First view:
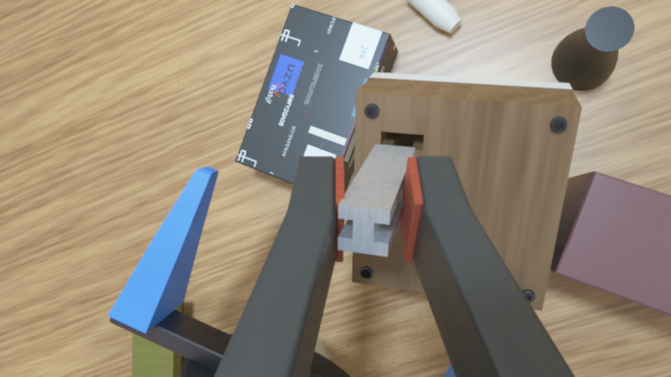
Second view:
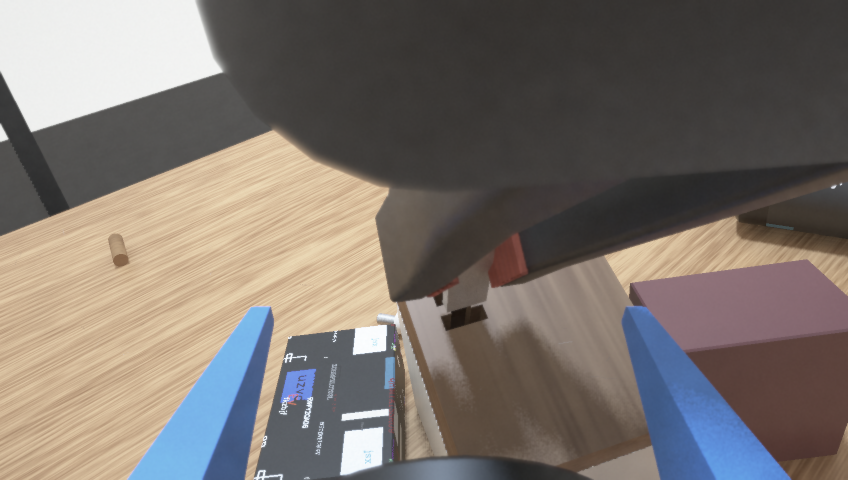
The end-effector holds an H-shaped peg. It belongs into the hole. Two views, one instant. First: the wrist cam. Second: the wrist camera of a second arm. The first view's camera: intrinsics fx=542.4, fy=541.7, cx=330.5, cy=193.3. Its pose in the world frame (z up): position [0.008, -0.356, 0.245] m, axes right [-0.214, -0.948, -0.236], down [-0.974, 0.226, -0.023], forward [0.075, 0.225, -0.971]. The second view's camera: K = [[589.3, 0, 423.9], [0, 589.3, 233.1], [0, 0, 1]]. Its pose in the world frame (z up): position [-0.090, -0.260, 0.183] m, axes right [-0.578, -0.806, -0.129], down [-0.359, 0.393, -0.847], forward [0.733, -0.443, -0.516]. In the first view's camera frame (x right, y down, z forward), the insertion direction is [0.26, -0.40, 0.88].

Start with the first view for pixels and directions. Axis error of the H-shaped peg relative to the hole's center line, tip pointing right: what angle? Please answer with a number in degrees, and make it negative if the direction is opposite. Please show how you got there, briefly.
Tip at [394, 164]
30 mm back along its center line: [375, 204]
If it were straight, that would be at [375, 205]
The difference has a component of 0.5 px left
At about 3.87 px/mm, that's 0.5 / 3.87 = 0.1 mm
Its back end leans asin(0.1 / 30) = 0° that way
So: 0
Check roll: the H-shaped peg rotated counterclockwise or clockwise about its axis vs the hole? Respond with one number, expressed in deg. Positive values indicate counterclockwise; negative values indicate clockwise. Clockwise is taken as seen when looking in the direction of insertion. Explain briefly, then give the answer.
Across its tip, its midline runs from [374, 162] to [414, 166]
Matched to the hole, that would run from [374, 162] to [414, 166]
So it's rolled about 0°
So: 0
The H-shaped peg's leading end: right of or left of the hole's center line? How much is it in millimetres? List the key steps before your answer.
Tip at [394, 164], hole at [401, 153]
Gap along the axis ≈ 10.5 mm
Pushed straight in, it lands at [399, 153]
Its miss has a component of 1.7 px left
Scale that way ≈ 3.09 px/mm
Offset = 1.7 / 3.09 = 0.6 mm
So: 0.6 mm left
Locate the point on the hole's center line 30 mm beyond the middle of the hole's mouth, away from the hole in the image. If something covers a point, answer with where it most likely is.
[385, 189]
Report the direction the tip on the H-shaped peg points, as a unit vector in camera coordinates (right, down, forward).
[0.27, -0.40, 0.88]
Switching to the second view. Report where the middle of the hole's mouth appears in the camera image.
[459, 305]
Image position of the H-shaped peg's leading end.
[459, 289]
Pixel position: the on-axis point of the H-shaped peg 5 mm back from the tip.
[460, 280]
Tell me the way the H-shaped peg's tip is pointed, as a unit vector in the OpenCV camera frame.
[0.00, 0.57, 0.82]
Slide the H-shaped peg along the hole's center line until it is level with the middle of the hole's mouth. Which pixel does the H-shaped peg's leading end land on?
[457, 306]
